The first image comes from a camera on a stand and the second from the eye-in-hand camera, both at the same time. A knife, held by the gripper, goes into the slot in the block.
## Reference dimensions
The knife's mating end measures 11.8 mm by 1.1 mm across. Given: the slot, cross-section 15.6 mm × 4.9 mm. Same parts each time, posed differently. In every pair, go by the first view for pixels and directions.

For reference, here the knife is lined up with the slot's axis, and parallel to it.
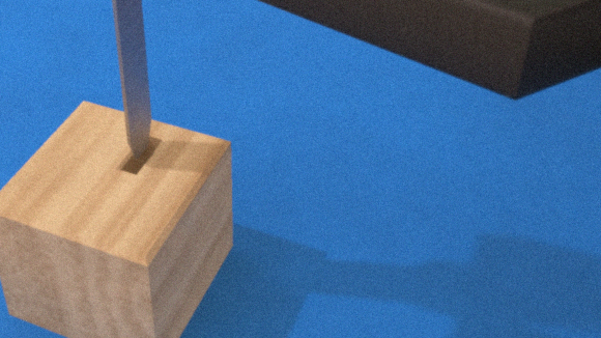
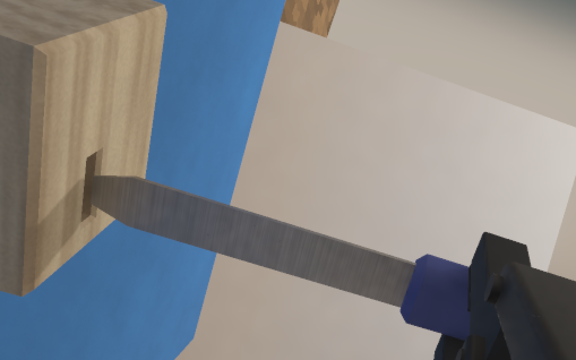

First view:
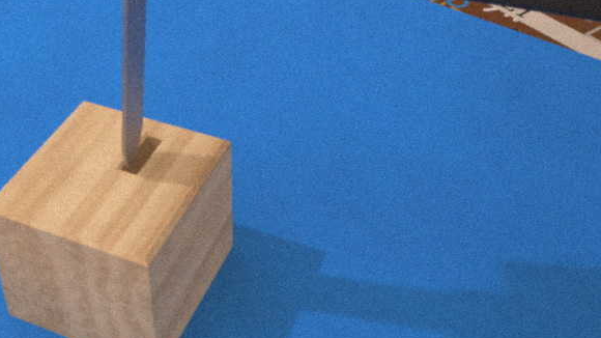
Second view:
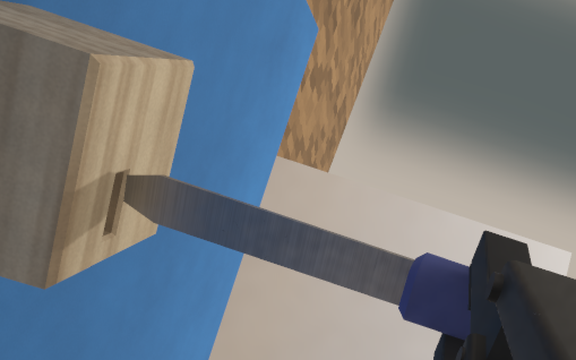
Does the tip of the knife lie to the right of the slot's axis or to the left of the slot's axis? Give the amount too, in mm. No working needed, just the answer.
Left, 2.8 mm

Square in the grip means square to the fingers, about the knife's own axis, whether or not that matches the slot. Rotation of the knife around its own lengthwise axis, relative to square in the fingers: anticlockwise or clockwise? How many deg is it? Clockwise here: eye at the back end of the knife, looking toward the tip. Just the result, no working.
Clockwise, 7°
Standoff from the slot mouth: 1.2 mm

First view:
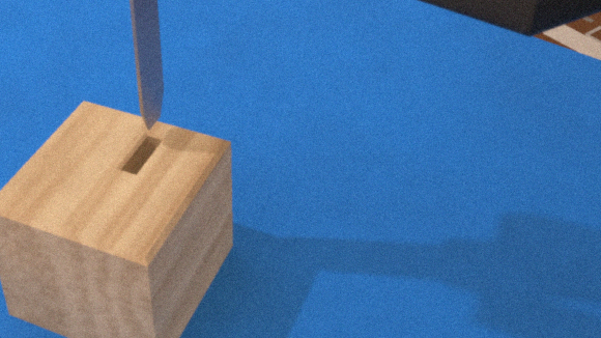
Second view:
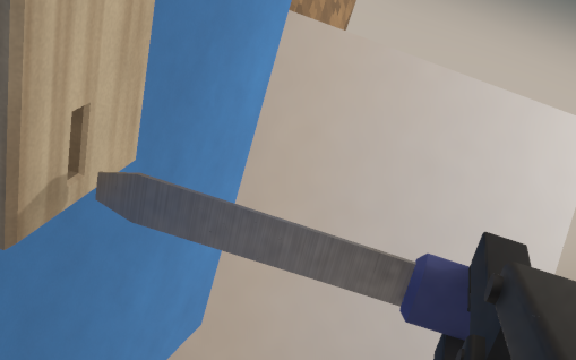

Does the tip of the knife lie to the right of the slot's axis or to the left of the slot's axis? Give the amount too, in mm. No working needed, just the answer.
Right, 4.1 mm

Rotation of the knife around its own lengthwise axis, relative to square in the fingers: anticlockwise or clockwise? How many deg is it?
0°
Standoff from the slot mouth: 4.4 mm

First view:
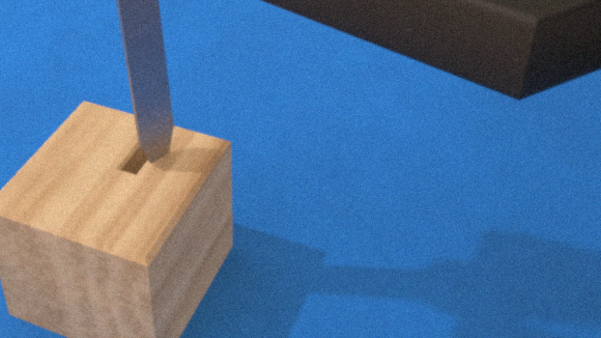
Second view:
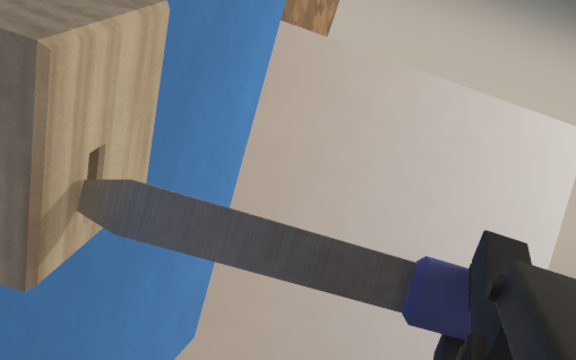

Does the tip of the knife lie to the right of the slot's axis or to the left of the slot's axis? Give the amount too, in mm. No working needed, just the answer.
Right, 4.7 mm

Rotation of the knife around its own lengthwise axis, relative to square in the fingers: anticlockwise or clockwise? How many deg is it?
Clockwise, 21°
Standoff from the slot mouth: 0.2 mm
